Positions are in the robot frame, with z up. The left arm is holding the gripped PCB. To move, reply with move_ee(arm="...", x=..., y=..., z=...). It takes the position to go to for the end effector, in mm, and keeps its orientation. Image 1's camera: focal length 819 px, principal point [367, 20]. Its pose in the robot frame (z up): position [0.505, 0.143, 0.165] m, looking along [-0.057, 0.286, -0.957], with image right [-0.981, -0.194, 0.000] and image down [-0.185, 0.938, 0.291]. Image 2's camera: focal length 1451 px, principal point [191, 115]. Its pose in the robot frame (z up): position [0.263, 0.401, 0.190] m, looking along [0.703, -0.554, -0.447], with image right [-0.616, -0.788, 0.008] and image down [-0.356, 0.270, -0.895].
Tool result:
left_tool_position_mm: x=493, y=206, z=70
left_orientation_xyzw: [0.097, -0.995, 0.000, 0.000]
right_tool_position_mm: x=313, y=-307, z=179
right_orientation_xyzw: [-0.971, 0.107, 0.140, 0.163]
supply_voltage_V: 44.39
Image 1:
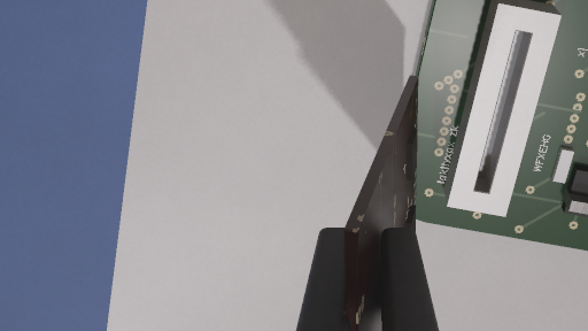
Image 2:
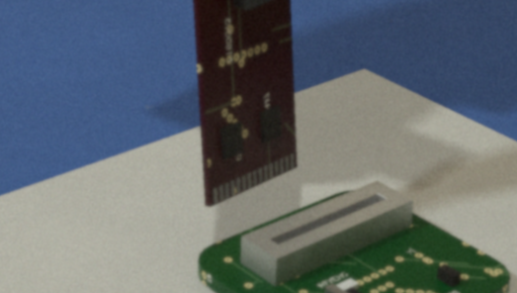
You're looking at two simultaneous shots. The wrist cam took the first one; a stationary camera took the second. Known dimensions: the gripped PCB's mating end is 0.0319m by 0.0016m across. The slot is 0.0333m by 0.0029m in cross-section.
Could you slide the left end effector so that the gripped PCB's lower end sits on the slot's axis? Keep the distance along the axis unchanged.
move_ee(arm="left", x=478, y=196, z=70)
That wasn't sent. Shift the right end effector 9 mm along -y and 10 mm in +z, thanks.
move_ee(arm="right", x=313, y=-316, z=189)
